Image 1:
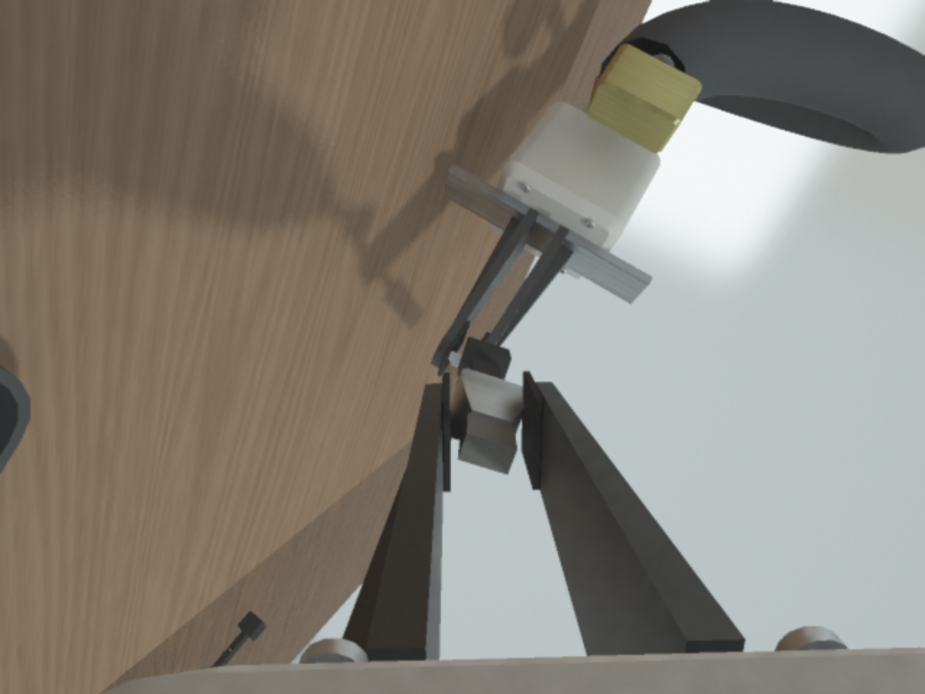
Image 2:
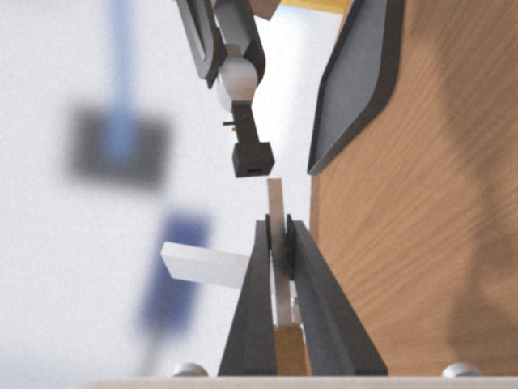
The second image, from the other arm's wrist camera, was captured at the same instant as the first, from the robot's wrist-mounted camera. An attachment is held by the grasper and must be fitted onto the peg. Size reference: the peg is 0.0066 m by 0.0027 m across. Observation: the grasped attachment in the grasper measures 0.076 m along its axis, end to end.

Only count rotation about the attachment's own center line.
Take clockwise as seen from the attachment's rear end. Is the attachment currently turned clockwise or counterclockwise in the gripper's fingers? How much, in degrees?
18.2° clockwise
